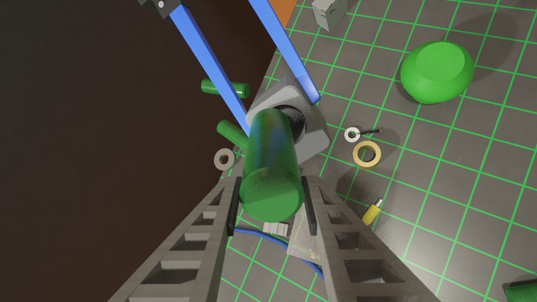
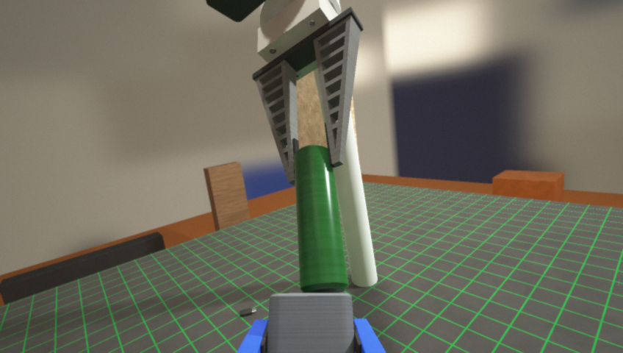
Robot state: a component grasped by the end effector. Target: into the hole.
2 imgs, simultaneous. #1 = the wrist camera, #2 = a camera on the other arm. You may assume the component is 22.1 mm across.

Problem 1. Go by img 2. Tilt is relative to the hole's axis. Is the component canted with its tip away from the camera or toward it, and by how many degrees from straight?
Tip toward the camera, 2.4°
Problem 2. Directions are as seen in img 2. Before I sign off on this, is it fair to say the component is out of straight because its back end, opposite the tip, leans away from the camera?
Yes
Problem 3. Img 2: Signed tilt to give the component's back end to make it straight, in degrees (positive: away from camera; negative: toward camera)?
-2.4°
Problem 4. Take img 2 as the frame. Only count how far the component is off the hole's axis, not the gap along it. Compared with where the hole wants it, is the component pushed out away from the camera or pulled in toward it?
Pulled in
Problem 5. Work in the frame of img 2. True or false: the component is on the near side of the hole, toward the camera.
True
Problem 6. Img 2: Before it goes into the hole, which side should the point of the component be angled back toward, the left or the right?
It should be angled back toward the left.
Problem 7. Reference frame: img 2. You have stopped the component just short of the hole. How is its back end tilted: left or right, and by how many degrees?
Left, 3.7°
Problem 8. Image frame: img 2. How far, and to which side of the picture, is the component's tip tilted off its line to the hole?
3.7° to the right
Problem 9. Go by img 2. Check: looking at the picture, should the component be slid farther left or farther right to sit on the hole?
Farther left
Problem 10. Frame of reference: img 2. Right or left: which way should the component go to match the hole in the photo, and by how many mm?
Left, 6.1 mm
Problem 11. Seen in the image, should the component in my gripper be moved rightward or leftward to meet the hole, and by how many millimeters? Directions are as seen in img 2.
Leftward, 6.1 mm
